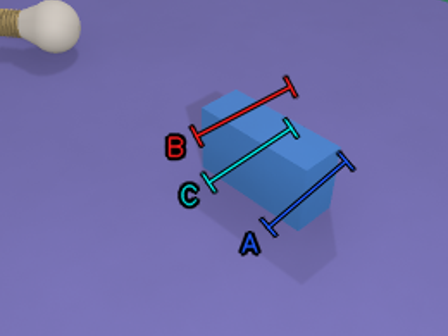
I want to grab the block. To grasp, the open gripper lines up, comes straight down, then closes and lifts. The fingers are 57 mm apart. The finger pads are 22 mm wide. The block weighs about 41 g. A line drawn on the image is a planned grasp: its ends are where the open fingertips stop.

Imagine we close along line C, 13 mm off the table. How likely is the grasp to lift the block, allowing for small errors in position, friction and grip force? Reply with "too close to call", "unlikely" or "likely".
likely
